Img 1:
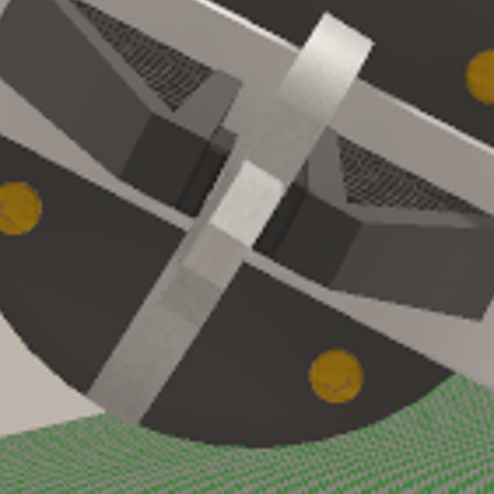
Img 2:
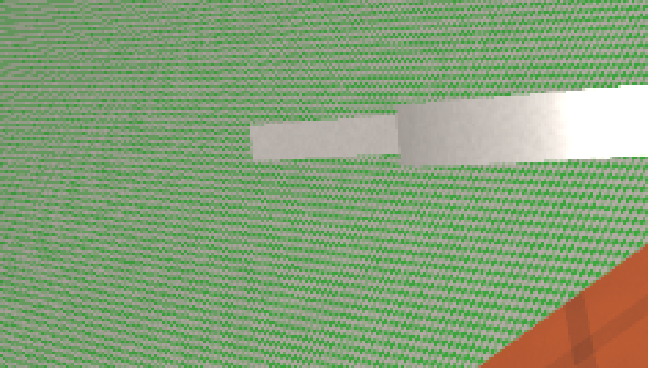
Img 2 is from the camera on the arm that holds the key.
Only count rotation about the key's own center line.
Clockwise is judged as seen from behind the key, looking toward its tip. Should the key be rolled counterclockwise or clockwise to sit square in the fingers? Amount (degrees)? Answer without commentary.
4.5° clockwise

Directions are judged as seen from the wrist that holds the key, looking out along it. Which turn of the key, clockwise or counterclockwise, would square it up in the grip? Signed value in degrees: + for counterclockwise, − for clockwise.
-4.5

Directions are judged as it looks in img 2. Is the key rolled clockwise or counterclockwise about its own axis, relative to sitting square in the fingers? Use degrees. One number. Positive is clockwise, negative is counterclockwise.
-4.5
